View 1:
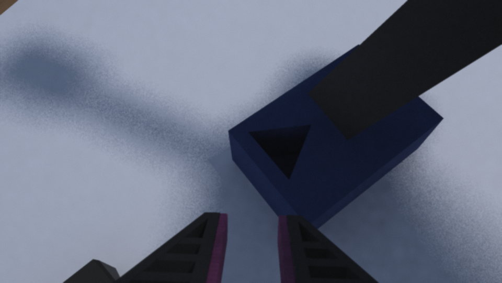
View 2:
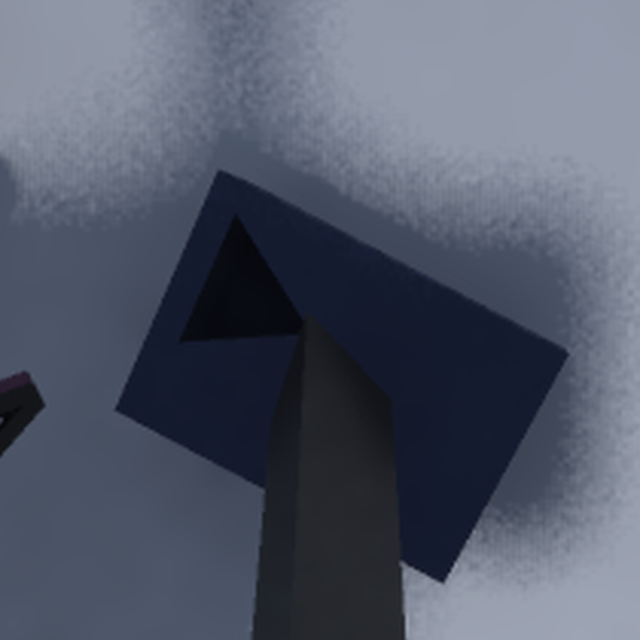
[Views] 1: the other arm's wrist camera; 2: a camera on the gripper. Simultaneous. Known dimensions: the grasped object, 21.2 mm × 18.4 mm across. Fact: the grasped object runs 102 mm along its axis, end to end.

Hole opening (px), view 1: x=282, y=144
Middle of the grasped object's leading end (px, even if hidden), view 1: x=335, y=109
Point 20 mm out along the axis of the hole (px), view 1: x=286, y=117
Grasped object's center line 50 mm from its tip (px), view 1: x=450, y=21
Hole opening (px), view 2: x=241, y=297
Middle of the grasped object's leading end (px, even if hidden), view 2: x=323, y=375
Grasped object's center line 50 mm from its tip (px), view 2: x=319, y=531
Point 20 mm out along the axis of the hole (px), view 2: x=216, y=297
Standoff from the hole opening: 10.4 mm
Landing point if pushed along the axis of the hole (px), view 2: x=331, y=372
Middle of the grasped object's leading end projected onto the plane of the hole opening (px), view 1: x=330, y=123
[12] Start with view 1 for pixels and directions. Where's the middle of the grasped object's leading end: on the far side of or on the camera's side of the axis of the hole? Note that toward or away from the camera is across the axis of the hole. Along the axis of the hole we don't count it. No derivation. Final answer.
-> Far side
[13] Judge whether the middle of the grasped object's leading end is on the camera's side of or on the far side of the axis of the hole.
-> Far side
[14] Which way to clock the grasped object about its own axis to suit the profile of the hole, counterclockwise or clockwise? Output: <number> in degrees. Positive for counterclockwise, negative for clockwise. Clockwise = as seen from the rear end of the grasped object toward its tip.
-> -7
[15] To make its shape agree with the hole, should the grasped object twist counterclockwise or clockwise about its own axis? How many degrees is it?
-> Clockwise, 7 degrees
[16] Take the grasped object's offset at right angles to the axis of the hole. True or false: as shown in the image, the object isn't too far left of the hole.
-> True
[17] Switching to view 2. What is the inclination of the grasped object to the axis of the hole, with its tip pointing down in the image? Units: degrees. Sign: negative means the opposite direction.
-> -22
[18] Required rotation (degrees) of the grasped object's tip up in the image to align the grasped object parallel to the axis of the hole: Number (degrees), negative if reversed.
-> -22
